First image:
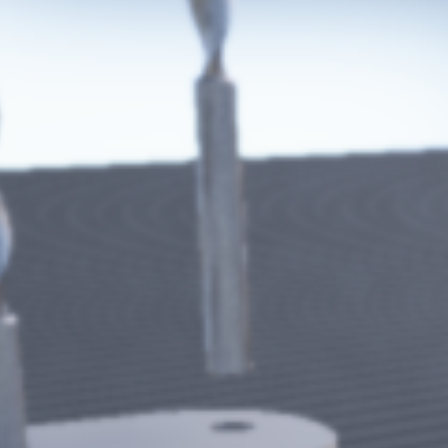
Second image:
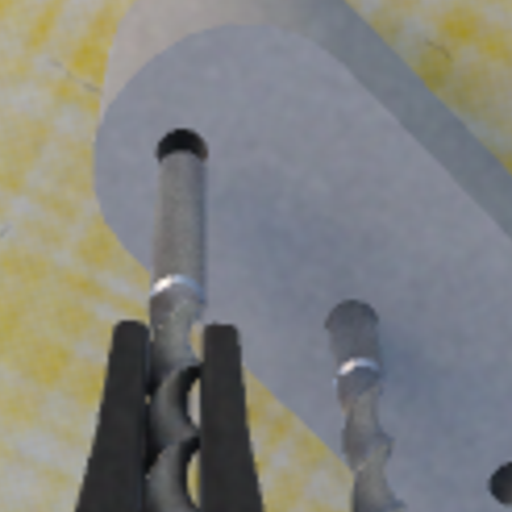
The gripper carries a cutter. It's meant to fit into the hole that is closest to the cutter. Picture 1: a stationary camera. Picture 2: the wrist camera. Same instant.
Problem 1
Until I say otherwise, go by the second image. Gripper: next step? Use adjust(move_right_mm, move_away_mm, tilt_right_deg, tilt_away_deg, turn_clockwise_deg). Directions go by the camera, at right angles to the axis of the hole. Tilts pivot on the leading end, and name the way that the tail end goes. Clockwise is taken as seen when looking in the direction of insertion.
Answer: adjust(0.0, 0.1, 0, 0, 0)

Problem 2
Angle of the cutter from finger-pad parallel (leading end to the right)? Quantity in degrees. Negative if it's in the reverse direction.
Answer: 0
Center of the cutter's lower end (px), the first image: (229, 374)
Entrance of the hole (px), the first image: (231, 426)
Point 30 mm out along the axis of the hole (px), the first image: (216, 117)
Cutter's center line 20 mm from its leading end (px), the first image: (219, 167)
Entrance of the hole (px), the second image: (182, 153)
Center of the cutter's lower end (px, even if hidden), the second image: (181, 173)
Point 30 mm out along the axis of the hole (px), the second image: (176, 285)
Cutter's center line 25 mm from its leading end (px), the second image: (178, 286)
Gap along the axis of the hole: 5.3 mm
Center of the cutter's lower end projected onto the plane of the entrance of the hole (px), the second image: (182, 152)
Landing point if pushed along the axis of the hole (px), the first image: (232, 427)
